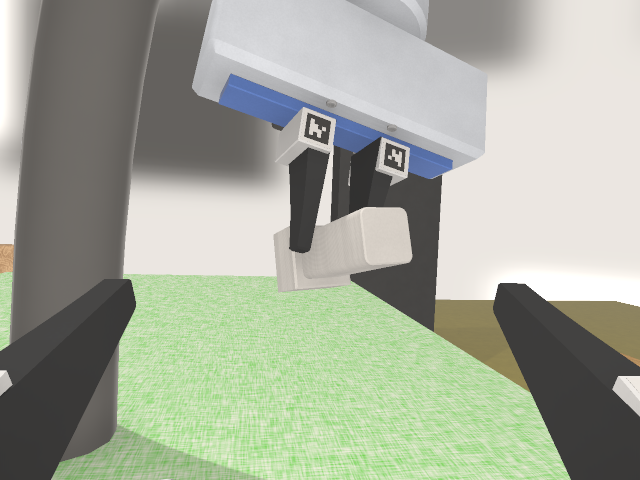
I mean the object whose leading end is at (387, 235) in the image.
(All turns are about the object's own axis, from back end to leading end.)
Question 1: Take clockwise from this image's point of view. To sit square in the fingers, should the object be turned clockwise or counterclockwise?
Clockwise
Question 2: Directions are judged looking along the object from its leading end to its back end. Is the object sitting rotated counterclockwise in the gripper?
Yes
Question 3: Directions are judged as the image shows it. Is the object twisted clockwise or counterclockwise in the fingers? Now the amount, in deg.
Counterclockwise, 15°
